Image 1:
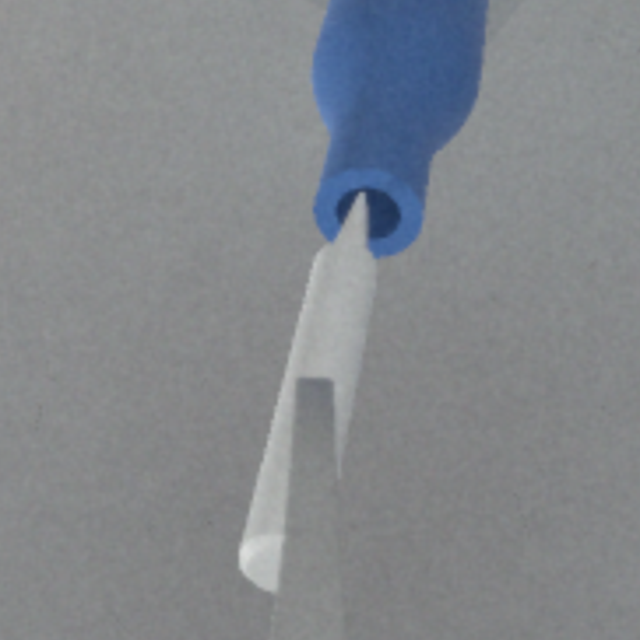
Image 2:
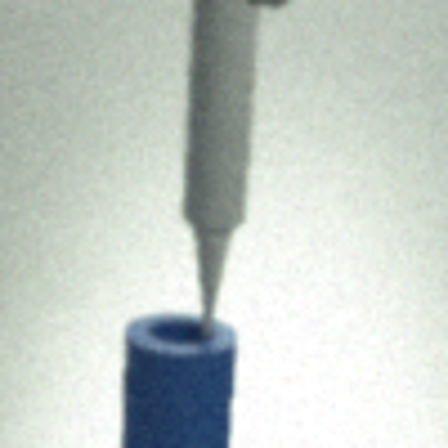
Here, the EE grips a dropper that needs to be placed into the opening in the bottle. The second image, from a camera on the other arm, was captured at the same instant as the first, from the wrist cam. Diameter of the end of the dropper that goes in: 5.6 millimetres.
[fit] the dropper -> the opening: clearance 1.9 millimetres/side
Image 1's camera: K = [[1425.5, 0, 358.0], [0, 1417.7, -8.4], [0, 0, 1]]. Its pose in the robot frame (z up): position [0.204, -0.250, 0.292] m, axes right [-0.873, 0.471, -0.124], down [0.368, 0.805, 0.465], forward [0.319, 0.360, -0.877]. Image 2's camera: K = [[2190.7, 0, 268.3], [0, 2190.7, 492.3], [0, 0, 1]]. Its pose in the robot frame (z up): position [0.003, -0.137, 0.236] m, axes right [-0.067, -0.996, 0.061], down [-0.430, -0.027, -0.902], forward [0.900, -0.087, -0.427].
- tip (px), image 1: (362, 195)
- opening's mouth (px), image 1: (368, 214)
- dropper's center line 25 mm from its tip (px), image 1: (336, 311)
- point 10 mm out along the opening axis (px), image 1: (359, 258)
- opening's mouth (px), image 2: (181, 332)
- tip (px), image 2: (207, 334)
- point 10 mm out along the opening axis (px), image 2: (185, 262)
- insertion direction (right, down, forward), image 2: [-0.06, 0.90, 0.43]
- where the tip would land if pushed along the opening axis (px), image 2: (207, 335)
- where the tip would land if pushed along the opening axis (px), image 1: (362, 194)
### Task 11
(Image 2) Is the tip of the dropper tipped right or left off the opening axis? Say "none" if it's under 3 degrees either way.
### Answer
none
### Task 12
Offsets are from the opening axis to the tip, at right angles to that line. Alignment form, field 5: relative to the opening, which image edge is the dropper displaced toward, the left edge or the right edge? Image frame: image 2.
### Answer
Right edge
